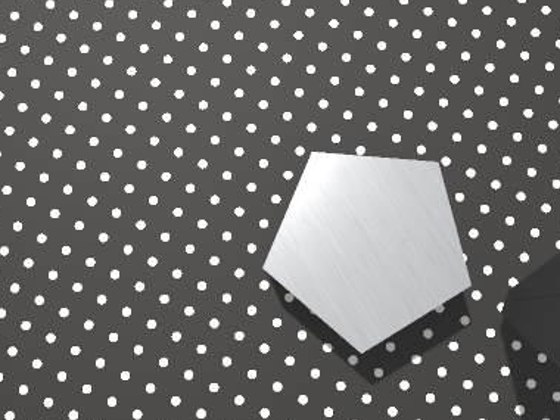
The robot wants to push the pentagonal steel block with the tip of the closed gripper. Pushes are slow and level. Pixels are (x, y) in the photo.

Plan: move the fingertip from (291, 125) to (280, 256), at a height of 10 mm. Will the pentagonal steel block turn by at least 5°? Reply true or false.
true

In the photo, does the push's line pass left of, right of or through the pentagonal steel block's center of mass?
Left of it

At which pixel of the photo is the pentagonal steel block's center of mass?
(364, 246)

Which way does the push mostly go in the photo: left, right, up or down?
down
